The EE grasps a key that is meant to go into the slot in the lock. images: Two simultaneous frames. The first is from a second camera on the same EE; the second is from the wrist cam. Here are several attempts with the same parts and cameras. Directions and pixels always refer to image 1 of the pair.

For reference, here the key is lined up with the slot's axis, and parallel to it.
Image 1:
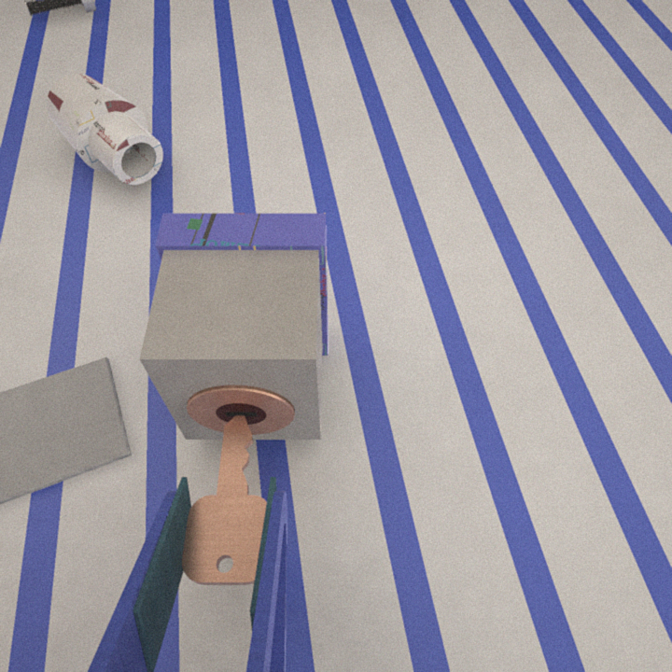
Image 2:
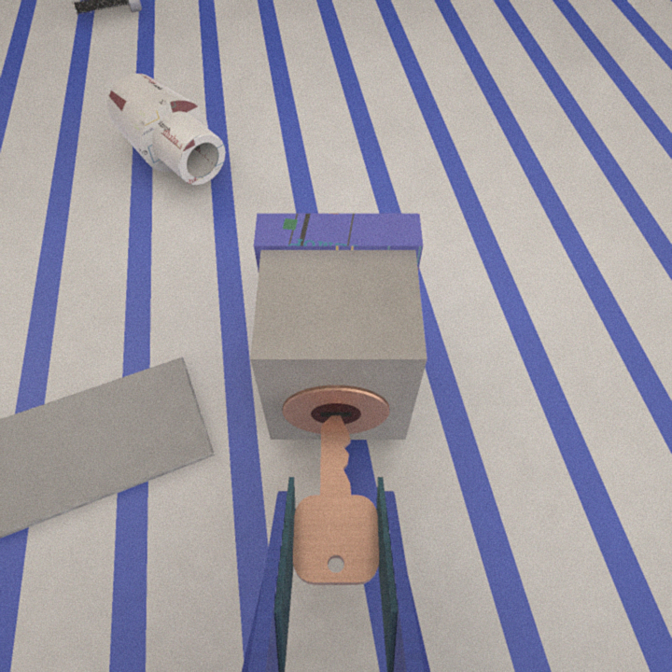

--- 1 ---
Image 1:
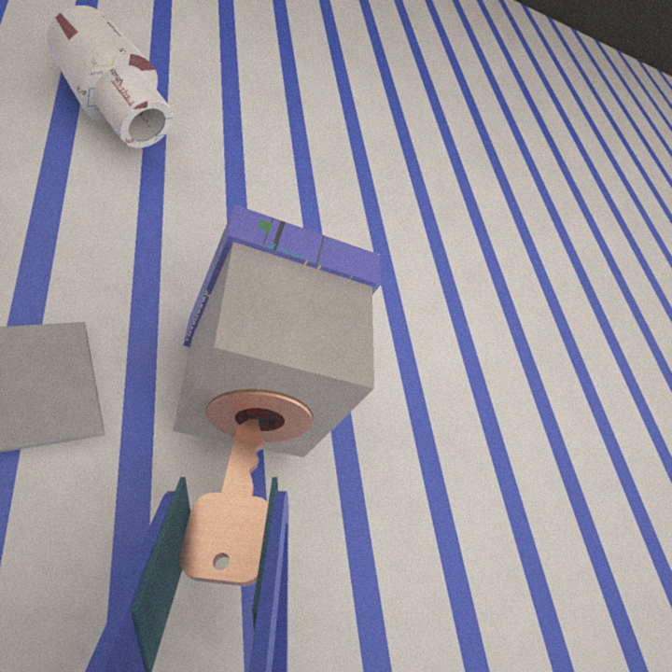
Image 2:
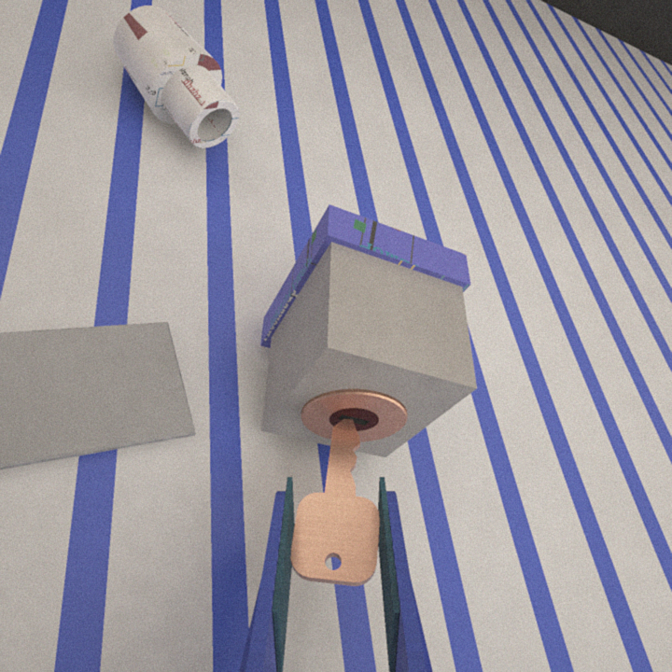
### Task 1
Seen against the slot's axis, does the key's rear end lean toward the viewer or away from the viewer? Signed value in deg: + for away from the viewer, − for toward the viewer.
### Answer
-1

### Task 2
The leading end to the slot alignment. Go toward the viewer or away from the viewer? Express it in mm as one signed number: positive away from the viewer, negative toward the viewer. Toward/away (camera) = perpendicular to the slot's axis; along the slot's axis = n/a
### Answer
-1

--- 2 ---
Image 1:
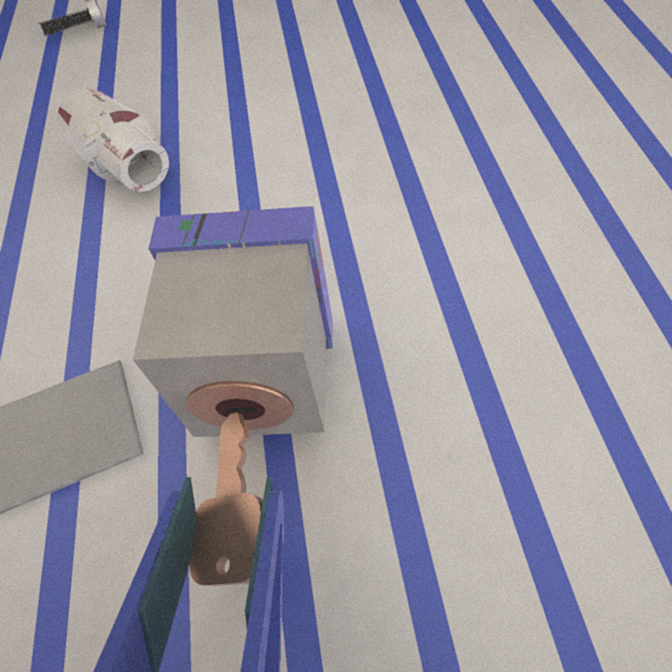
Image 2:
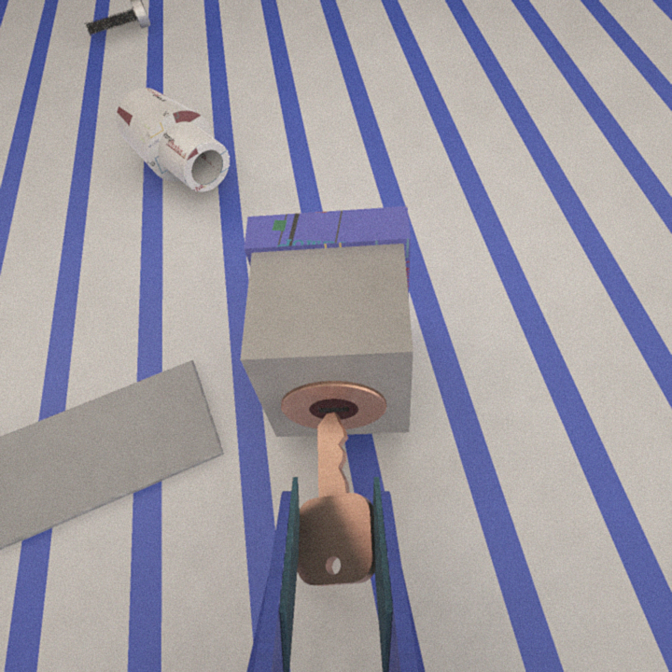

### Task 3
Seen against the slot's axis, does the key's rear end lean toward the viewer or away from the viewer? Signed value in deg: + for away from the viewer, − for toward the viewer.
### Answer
+4

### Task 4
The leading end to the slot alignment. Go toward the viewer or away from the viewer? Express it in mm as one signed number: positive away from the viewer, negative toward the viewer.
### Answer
+3

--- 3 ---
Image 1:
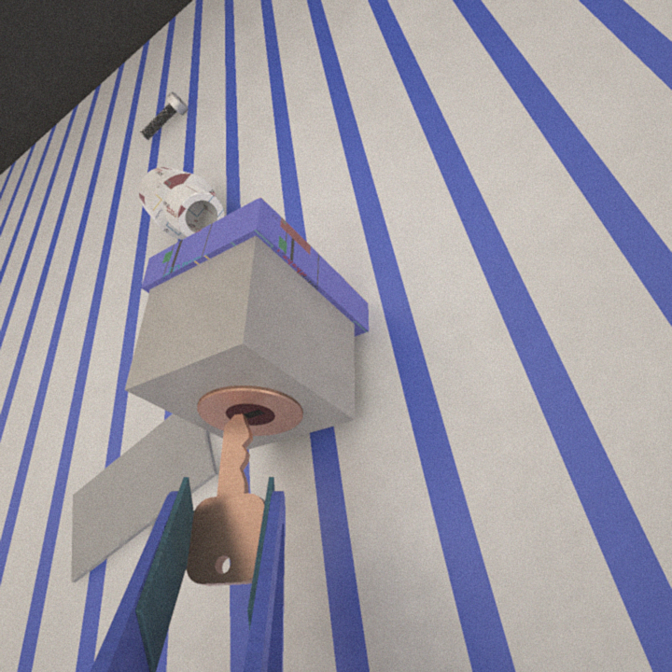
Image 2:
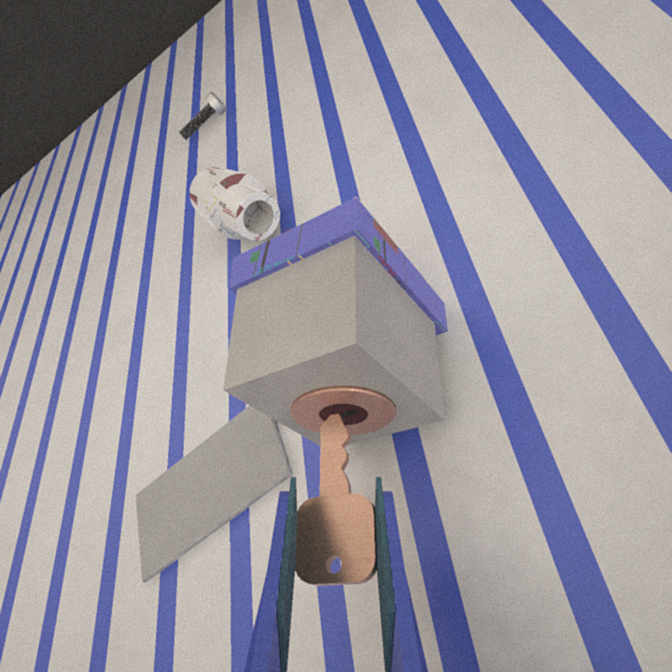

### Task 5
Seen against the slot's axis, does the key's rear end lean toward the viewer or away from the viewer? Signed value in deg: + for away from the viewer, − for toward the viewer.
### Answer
+3

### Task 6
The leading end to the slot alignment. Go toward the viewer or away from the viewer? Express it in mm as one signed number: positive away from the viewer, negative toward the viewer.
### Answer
+3
